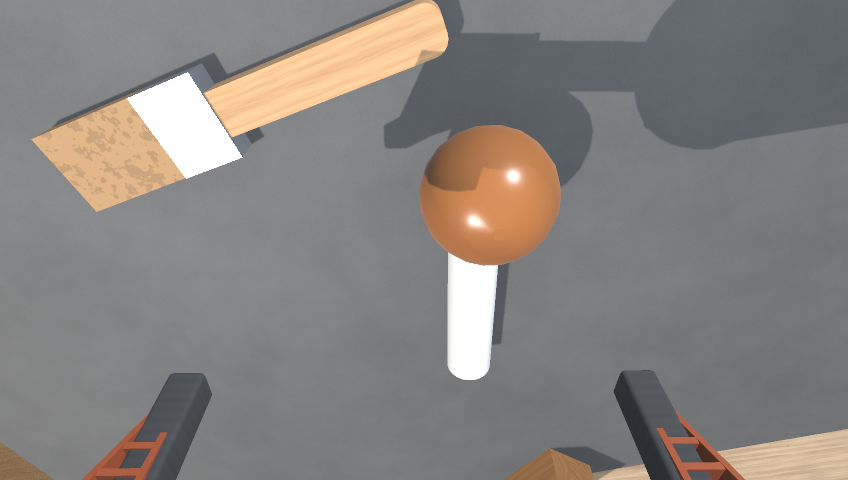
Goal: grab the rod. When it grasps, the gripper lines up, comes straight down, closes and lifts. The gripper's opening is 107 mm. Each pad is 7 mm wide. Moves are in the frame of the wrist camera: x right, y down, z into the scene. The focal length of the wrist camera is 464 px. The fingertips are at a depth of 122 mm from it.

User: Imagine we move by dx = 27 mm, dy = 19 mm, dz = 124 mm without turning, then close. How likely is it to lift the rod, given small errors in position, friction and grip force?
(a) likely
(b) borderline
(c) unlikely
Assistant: a
